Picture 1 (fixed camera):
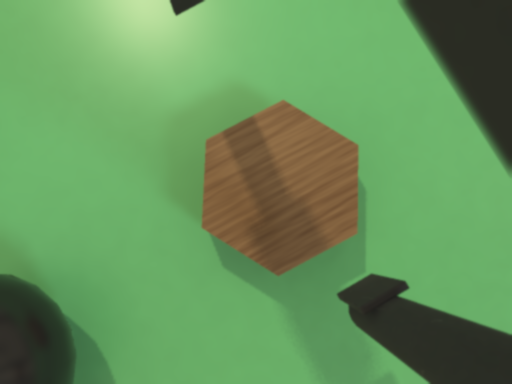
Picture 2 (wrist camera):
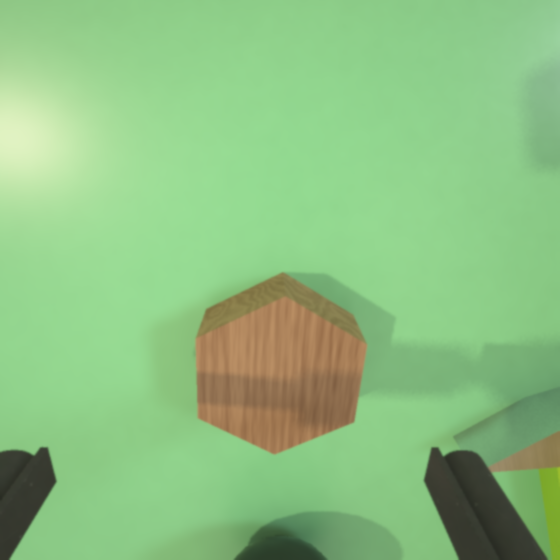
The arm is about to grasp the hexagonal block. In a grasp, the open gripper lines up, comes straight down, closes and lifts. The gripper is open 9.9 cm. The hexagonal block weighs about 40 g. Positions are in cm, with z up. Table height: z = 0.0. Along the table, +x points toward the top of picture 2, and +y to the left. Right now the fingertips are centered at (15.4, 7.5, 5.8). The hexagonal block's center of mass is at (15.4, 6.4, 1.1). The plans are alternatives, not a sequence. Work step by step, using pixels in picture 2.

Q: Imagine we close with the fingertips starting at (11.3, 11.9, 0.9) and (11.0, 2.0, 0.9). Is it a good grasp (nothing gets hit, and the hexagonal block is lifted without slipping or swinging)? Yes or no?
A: Open fingertips: (149, 445) and (379, 445)
Their height above the table: 0.9 cm
Way in: clear.
Between the pads: nothing. They close 0.3 cm to the side of it.
Answer: No

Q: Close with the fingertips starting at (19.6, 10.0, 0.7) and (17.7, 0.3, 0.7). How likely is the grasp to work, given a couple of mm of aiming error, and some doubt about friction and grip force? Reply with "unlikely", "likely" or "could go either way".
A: Open fingertips: (175, 256) and (441, 302)
Their height above the table: 0.7 cm
Way in: clear.
The fingers overlap it by 1.5 cm from their tips.
They meet a corner or a slope.
That's too steep for friction to hold.
Answer: unlikely

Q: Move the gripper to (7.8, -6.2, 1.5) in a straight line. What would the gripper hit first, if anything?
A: Path of the gripper's tip: (243, 463) to (553, 503)
Height above the table: 5.8 cm to 1.5 cm
Nothing is in the way.
Answer: Nothing

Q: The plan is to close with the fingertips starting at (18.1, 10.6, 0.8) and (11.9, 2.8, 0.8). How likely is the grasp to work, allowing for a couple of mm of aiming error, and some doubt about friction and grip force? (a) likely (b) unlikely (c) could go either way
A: Open fingertips: (162, 297) and (361, 426)
Their height above the table: 0.8 cm
Way in: clear.
The fingers overlap it by 1.5 cm from their tips.
Width at the pads: 6.5 cm
Once gripped, the pads press on it about 10° from head-on.
Weight: about 40 g
Center of mass: (278, 364), 0.5 cm horizontally from the middle of where it's gripped
The pads can hold that.
Answer: a
